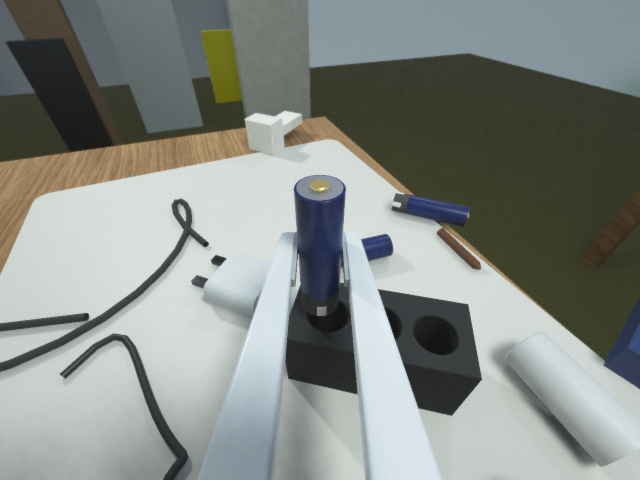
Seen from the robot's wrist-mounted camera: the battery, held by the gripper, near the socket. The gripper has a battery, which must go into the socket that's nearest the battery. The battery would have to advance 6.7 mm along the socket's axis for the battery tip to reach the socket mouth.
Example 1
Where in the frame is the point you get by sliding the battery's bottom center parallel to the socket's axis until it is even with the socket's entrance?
(320, 308)
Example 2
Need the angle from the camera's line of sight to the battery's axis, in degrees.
36.8°
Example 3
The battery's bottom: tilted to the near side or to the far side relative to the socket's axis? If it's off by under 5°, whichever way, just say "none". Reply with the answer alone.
none
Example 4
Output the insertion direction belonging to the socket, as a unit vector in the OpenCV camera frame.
[0.00, 0.75, 0.67]
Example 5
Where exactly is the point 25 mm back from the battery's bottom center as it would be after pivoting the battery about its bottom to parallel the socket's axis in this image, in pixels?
(320, 265)
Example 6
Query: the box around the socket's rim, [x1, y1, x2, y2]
[307, 297, 348, 331]
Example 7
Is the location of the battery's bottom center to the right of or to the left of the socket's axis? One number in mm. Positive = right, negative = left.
-4
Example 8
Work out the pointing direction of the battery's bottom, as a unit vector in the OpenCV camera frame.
[0.00, 0.75, 0.67]
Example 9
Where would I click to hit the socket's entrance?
(328, 313)
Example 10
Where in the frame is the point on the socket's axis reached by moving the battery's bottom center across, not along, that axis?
(328, 305)
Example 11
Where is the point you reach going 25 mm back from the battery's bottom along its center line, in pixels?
(320, 265)
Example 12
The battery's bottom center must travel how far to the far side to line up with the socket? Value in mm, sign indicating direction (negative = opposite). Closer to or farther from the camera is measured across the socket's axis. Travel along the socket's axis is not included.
-3
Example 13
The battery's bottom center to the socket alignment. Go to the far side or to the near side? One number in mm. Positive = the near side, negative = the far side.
+3
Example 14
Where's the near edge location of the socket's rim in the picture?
(328, 331)
